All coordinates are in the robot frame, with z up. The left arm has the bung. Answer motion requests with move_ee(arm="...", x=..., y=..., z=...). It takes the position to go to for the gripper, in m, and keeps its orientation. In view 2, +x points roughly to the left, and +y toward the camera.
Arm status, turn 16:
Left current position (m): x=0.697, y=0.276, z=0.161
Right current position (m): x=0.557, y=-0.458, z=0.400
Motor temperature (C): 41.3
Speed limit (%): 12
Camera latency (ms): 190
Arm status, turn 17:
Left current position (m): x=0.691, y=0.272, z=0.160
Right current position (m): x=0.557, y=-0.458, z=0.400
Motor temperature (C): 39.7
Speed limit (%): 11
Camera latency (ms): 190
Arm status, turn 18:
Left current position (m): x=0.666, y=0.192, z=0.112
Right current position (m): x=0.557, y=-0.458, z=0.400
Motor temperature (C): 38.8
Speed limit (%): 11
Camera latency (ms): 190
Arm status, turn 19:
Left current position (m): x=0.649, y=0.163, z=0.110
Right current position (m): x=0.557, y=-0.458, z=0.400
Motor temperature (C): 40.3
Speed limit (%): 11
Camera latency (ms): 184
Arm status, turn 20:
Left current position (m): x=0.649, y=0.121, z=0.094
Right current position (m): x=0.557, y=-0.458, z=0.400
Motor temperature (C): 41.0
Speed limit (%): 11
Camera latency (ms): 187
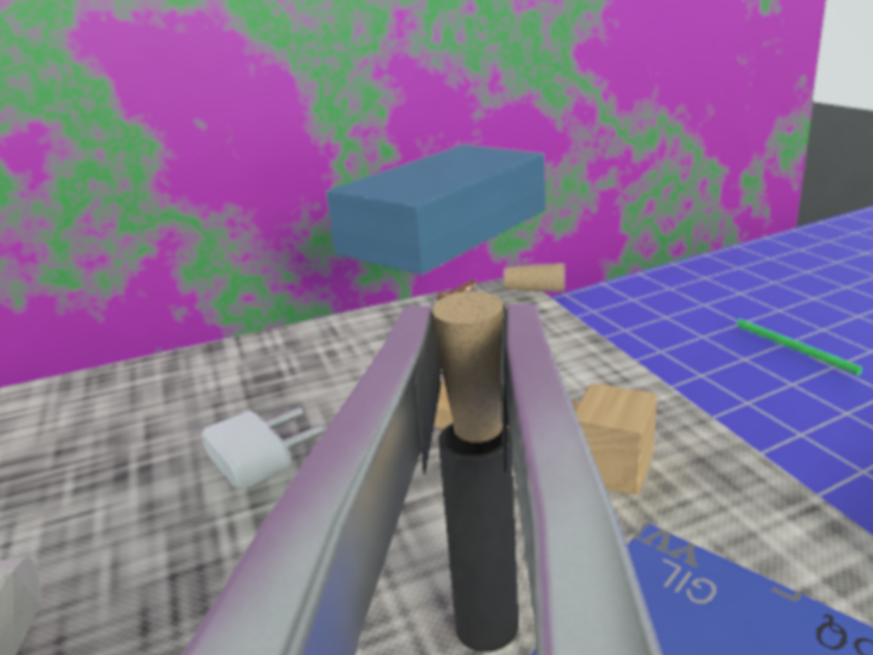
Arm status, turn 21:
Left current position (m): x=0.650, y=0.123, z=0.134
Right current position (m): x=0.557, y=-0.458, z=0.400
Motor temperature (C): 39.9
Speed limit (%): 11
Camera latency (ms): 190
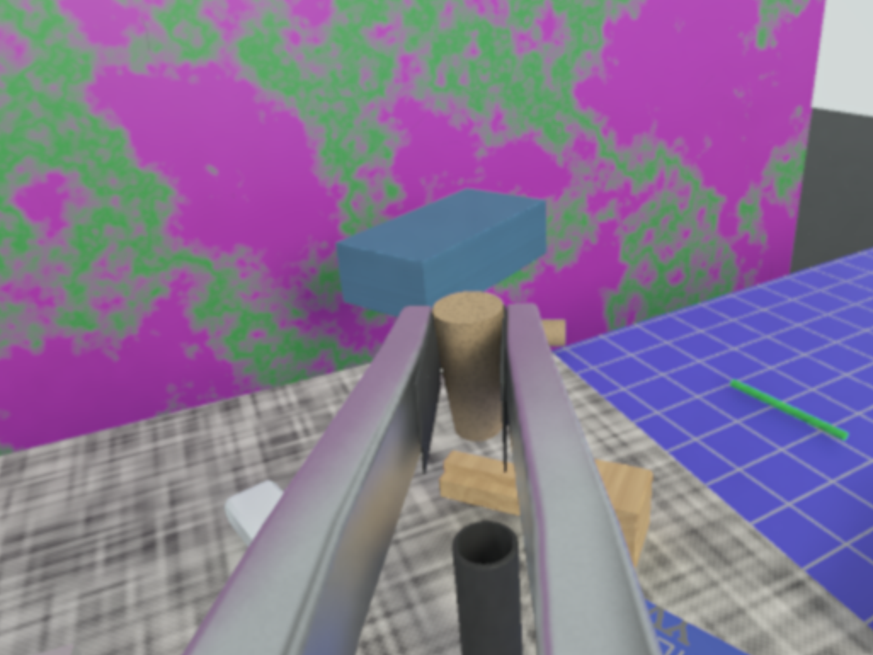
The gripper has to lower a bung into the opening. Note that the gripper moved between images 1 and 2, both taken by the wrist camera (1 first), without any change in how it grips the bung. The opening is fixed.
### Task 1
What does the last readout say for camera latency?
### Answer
190 ms

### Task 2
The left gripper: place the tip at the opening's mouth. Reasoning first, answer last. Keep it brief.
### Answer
Now at x=0.650, y=0.123, z=0.134
Move by x=0.000, y=0.001, z=-0.040
x: 0.650 + 0.000 = 0.650
y: 0.123 + 0.001 = 0.124
z: 0.134 - 0.040 = 0.094
So: move_ee(arm="left", x=0.650, y=0.124, z=0.094)
